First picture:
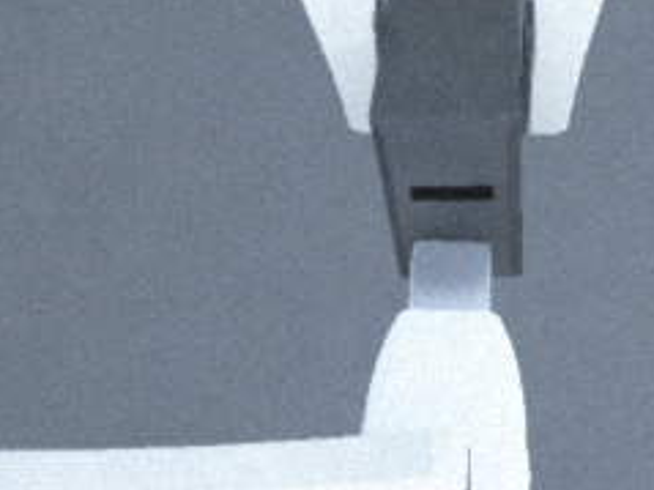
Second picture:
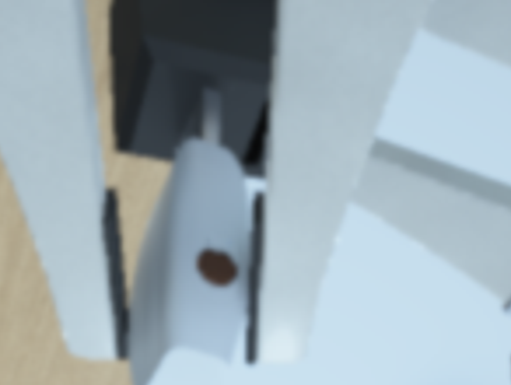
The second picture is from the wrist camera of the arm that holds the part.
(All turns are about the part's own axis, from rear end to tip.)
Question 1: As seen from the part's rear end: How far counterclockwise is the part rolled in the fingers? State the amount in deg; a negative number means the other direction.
-22.2
